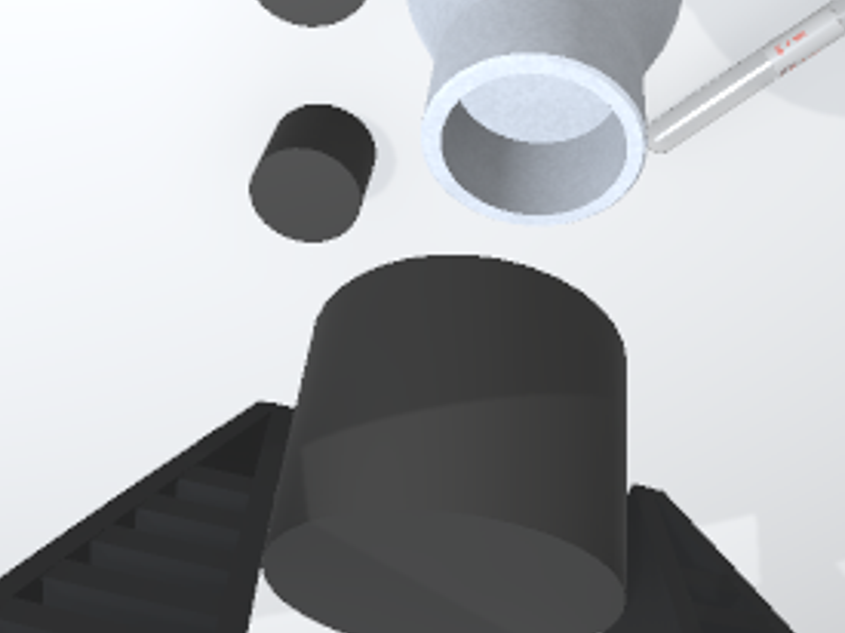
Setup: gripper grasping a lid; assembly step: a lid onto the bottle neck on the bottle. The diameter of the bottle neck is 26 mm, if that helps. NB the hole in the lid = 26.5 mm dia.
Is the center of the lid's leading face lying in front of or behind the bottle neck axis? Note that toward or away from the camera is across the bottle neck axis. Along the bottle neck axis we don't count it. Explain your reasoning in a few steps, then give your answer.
Leading end at [468, 361], bottle neck at [533, 148]
Gap along the axis ≈ 28.6 mm
Pushed straight on, it lands at [490, 167]
Its miss has a component of 22.3 px away from the viewer
Scale that way ≈ 6.5 px/mm
Offset = 22.3 / 6.5 = 3.4 mm
=> behind
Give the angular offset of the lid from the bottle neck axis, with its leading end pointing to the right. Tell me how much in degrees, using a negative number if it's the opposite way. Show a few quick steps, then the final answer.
Leading end at [468, 361]
20 mm back along its center line: [447, 546]
If it were straight, that would be at [447, 546]
The difference has a component of 0.0 px to the left
At about 11.6 px/mm, that's 0.0 / 11.6 = 0.0 mm
Its tail end leans asin(0.0 / 20) = 0° that way
=> 0
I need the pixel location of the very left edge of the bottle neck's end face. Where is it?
[424, 139]
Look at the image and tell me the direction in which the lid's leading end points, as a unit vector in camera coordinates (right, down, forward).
[0.10, -0.85, 0.52]
